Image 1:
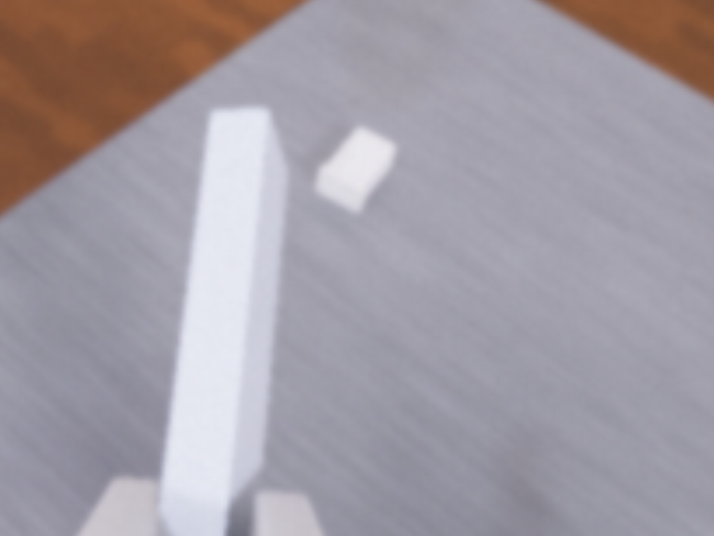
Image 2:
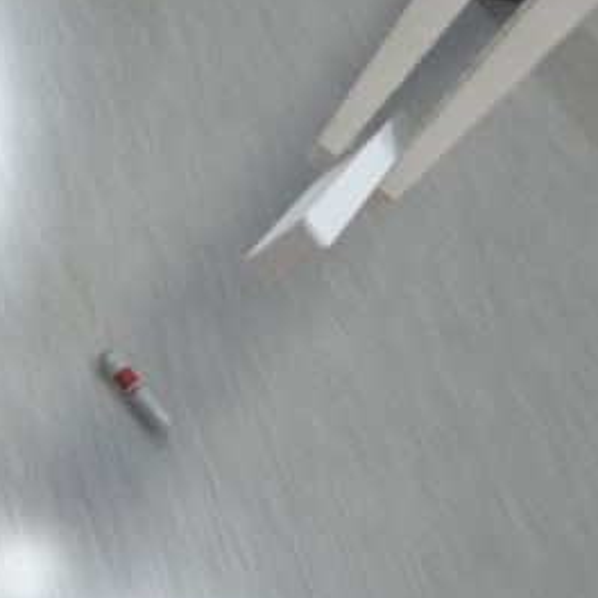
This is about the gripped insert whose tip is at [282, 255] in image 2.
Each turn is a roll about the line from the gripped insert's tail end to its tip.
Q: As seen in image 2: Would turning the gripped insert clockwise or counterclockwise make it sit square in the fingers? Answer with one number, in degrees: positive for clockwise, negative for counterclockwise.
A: -15
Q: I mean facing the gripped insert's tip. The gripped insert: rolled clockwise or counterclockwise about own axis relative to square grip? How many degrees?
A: clockwise, 15 degrees
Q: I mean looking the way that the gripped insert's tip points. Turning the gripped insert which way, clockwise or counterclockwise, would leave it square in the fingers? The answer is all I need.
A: clockwise
